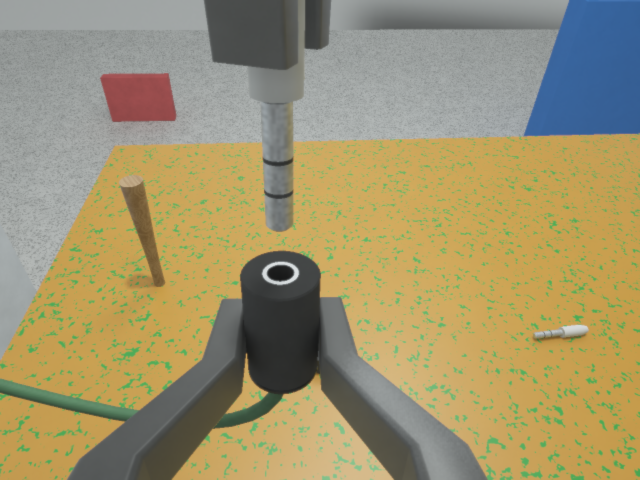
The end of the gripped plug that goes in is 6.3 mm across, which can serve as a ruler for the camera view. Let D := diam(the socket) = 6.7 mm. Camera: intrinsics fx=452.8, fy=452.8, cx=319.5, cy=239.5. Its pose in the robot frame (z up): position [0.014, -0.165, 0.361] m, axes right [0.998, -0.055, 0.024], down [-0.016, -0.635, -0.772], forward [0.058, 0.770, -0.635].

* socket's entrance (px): (280, 273)
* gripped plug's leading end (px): (279, 226)
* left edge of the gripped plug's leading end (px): (269, 226)
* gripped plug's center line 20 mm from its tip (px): (277, 143)
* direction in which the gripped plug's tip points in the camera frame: [-0.03, 0.83, 0.56]
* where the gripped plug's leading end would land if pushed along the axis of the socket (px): (280, 265)
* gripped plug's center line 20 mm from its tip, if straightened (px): (277, 144)
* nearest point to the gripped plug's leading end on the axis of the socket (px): (279, 233)
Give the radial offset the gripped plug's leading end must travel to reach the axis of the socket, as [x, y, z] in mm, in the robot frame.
[0.0, -2.8, 0.3]
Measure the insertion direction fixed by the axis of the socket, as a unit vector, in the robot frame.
[-0.01, -0.09, -1.00]
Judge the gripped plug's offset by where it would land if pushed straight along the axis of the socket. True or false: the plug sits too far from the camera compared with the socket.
True
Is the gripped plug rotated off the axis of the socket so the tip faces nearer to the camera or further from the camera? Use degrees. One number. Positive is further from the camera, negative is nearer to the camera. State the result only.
0
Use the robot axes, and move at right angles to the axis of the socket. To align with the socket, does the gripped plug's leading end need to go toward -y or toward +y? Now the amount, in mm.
-y, 2.8 mm
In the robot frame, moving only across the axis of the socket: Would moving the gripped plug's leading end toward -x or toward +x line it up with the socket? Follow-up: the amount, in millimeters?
0.0 mm
